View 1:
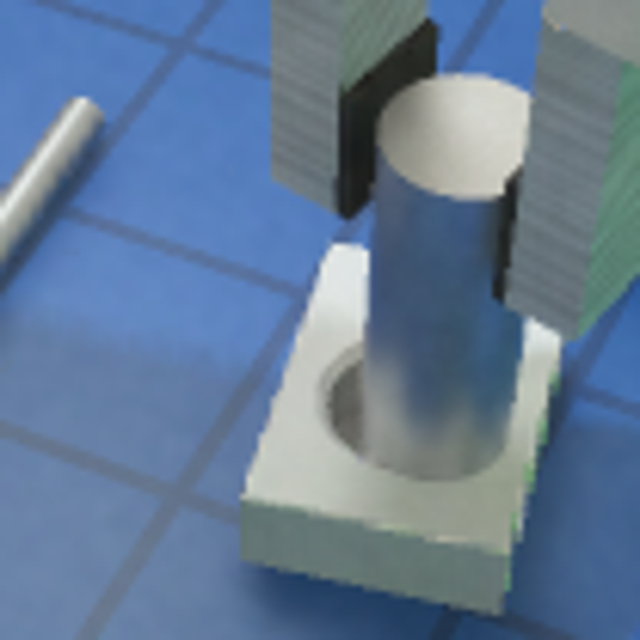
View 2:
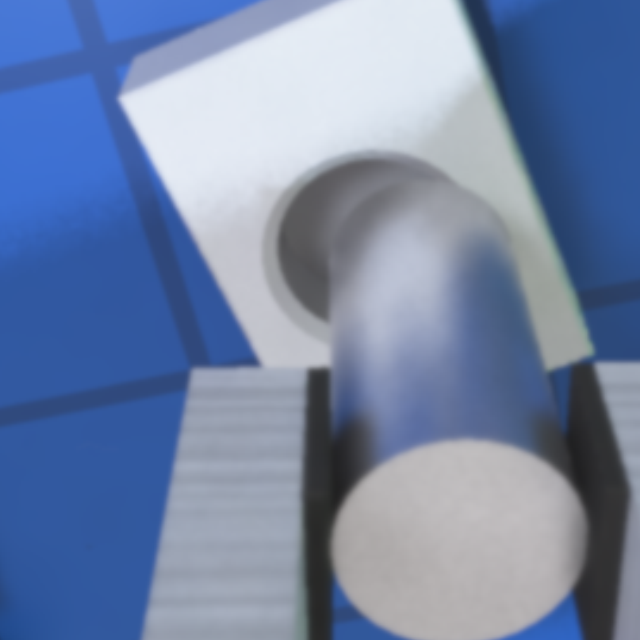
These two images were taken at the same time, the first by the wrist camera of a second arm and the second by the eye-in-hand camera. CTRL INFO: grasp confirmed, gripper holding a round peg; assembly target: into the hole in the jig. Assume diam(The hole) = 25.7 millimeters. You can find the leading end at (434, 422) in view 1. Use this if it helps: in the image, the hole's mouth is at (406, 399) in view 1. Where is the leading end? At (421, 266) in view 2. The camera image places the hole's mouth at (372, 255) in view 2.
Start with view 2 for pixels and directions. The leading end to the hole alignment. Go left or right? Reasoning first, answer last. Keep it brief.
Leading end at (421, 266), hole at (372, 255)
Gap along the axis ≈ 0.3 mm
Pushed straight in, it lands at (421, 265)
Its miss has a component of 48.1 px right
Scale that way ≈ 7.51 px/mm
Offset = 48.1 / 7.51 = 6.4 mm
=> Left

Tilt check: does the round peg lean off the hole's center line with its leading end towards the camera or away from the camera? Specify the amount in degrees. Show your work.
If it were straight, the round peg would be seen about 26° from end-on
It's seen about 26° from end-on
Its rear end leans 26 - 26 = 0°
=> 0°

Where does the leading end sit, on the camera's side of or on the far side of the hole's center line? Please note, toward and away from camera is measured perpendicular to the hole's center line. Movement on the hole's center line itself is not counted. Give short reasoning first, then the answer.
View 2: leading end at (421, 266), hole at (372, 255)
View 1: leading end at (434, 422), hole at (406, 399)
Let g be the gap along the axis, d the offset away from view 2's camera, and s the offset to the right in view 2
s ≈ 6.4 mm
In view 2 it looks 1.6 mm out along the axis: 0.43 g + 0.9 d - 0.04 s = 1.6
In view 1 it looks -3.4 mm out along the axis: 0.65 g - 0.67 d - 0.36 s = -3.4
Solving: g = 0.3 mm, d = 1.9 mm
=> Far side
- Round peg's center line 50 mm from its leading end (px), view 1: (459, 200)
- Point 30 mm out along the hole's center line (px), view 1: (416, 271)
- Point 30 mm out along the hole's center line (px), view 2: (377, 367)
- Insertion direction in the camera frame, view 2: [0.00, -0.54, 0.84]
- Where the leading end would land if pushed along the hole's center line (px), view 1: (434, 424)
